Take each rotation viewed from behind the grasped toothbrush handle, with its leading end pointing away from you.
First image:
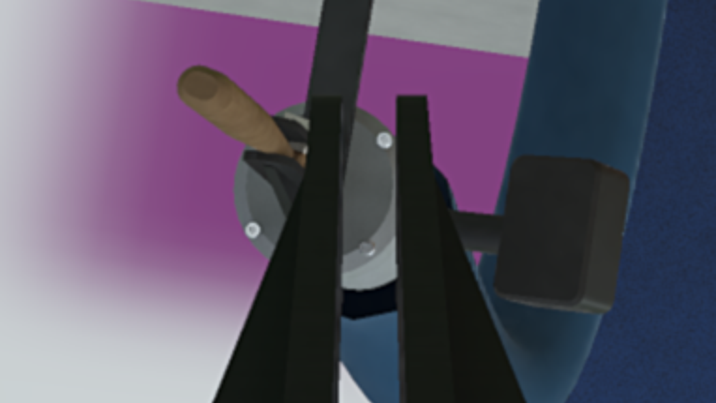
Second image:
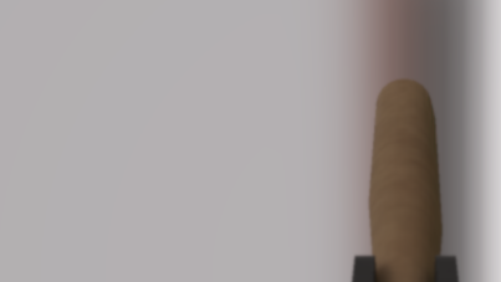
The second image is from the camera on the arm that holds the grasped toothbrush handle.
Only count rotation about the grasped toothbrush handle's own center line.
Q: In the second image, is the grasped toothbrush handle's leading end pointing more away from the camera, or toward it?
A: Away
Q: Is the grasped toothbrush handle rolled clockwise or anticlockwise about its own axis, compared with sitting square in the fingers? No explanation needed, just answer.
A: Anticlockwise
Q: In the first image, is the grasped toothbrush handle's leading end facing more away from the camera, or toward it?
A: Toward
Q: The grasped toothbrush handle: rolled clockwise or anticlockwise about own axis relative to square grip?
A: Anticlockwise
